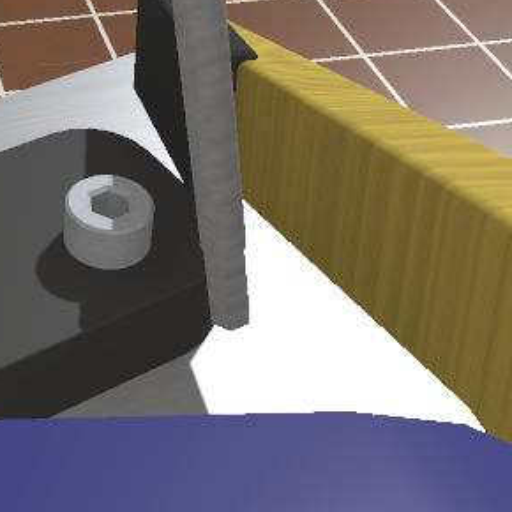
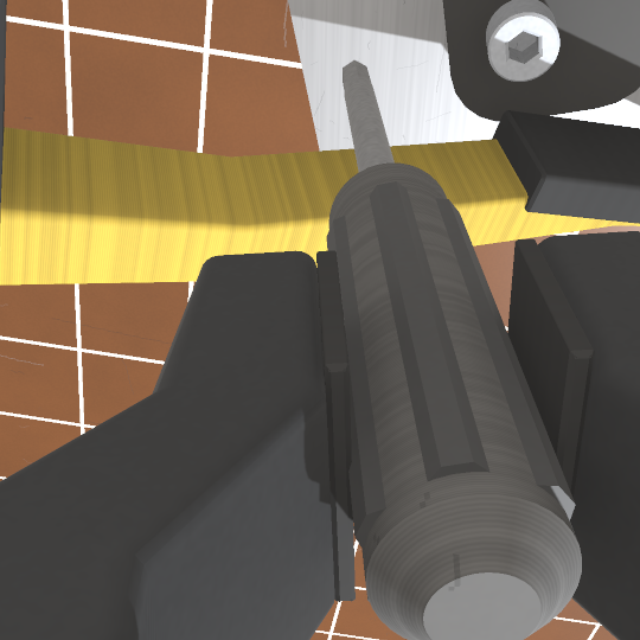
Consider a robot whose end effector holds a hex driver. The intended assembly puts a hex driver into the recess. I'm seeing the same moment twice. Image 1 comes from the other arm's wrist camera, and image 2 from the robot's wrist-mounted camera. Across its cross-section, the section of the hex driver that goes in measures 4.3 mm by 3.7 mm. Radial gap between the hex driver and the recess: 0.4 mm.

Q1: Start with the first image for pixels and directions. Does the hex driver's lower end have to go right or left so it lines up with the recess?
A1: left

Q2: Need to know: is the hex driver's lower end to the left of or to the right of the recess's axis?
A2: right

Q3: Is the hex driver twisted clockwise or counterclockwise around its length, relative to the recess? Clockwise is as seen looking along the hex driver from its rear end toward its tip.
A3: clockwise

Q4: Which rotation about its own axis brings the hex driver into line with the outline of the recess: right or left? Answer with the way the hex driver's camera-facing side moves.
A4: right

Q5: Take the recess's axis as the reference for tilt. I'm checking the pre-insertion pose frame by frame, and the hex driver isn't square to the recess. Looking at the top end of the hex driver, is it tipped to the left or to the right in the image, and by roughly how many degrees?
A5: To the left, about 11°

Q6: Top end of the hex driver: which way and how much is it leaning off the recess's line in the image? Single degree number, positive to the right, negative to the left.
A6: -11°

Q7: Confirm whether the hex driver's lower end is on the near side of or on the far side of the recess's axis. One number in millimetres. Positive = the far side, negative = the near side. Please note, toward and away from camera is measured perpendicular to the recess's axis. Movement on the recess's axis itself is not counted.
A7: -21.4

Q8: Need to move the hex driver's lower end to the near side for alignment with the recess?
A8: no
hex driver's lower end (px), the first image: (230, 317)
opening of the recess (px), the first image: (109, 201)
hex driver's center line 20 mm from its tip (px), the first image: (215, 162)
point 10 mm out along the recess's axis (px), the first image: (114, 137)
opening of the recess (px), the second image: (523, 49)
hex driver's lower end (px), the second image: (354, 73)
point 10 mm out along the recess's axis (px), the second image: (529, 77)
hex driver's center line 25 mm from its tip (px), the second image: (366, 124)
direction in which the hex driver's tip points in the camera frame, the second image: [0.00, -0.57, 0.82]
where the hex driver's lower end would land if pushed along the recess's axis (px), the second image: (356, 57)
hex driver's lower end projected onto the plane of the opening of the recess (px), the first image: (223, 355)

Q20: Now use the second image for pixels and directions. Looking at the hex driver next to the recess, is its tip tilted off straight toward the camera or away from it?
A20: Its tip is tilted off away from the camera.

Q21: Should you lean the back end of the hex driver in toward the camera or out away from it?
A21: away
